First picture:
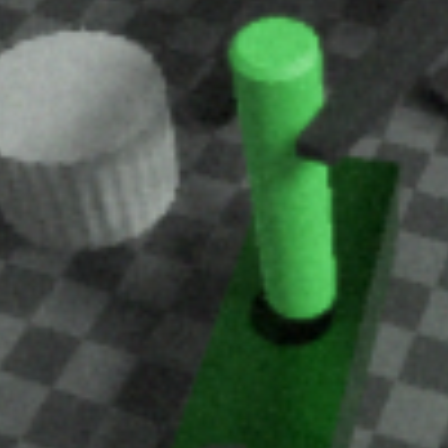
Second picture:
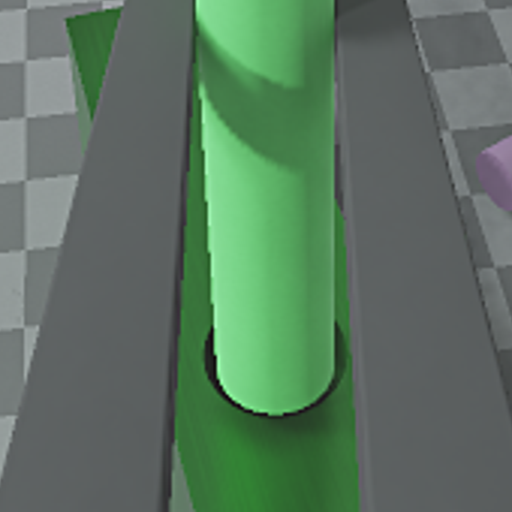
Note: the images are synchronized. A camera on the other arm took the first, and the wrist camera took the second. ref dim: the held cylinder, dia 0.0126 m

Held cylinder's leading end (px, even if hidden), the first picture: (300, 293)
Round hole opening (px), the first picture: (292, 312)
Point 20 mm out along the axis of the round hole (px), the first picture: (287, 241)
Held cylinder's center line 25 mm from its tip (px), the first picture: (291, 207)
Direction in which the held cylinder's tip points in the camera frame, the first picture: [0.03, 0.56, 0.83]
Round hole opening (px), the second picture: (275, 352)
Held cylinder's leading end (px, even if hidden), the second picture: (275, 370)
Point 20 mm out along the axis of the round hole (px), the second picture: (271, 229)
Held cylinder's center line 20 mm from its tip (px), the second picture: (271, 236)
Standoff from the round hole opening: 2 mm
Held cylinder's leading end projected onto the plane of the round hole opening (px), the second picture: (276, 380)
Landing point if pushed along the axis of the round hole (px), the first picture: (301, 299)
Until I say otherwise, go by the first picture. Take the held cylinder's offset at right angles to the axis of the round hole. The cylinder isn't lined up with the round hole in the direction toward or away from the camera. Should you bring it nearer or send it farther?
Nearer
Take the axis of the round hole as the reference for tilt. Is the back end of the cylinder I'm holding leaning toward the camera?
Yes.
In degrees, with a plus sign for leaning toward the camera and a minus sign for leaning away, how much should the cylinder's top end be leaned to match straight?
-2.9°
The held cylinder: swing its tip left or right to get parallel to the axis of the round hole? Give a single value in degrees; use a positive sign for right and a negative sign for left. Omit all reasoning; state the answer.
-1.8
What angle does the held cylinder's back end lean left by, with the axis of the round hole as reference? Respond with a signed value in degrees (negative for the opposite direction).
1.8
